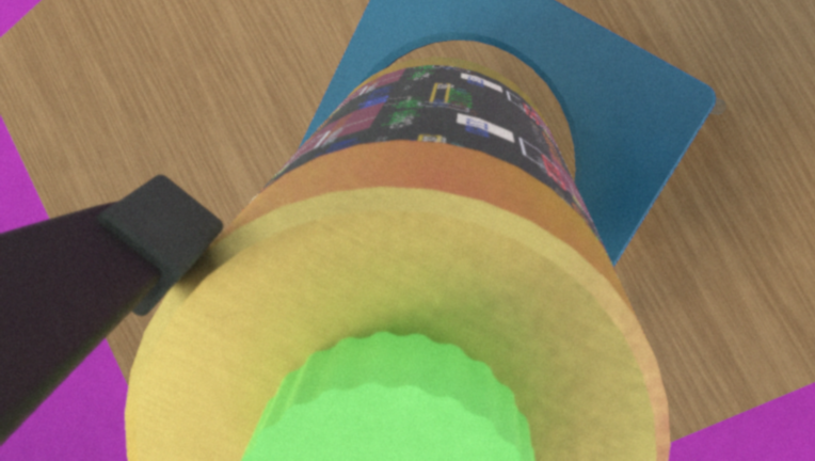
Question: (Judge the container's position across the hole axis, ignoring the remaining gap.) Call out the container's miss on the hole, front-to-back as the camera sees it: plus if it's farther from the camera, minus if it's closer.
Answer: -1.3 mm

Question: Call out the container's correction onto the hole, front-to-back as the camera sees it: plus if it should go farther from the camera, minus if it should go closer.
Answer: +1.3 mm

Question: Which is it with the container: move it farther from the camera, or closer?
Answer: Move it farther from the camera, 1.3 mm.

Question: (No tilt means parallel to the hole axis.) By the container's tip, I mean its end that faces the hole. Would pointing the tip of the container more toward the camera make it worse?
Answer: No

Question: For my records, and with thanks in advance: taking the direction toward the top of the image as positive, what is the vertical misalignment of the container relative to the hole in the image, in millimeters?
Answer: -2.1 mm

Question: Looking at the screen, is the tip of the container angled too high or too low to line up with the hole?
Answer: Too high

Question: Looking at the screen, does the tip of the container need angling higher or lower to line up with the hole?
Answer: Lower
